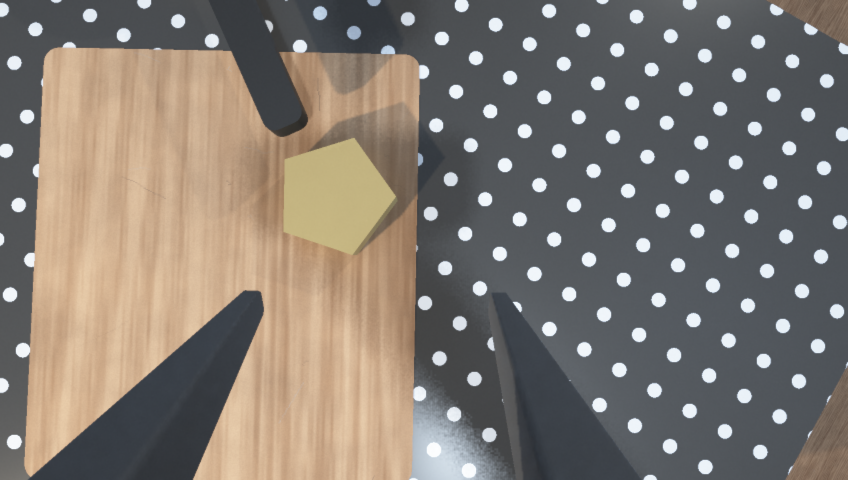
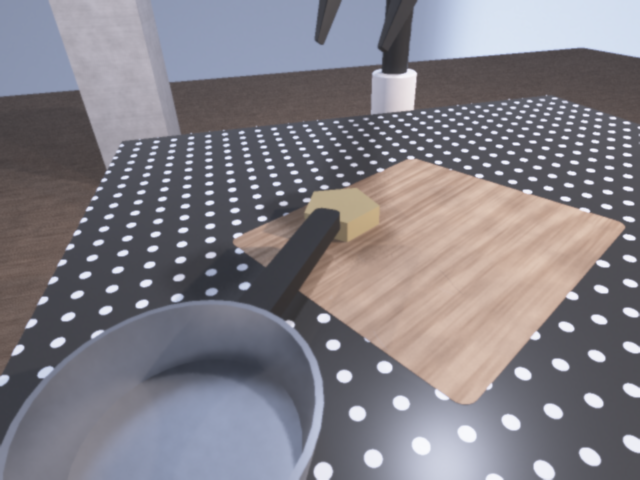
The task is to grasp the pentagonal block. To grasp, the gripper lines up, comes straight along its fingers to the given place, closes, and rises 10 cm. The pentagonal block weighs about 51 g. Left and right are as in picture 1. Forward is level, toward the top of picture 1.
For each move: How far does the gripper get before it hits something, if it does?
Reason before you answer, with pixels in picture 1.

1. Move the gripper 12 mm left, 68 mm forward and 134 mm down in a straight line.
Path of the gripper's tip: (376, 301) to (378, 166)
Height above the table: 140 mm to 6 mm
After 134 mm, a finger hits the pentagonal block at (316, 179).
Answer: About 134 mm
